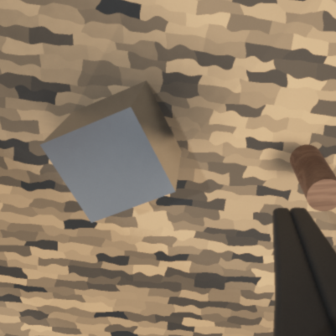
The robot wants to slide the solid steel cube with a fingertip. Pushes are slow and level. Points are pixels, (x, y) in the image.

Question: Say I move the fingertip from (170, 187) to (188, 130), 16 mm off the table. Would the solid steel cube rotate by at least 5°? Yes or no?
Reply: Yes
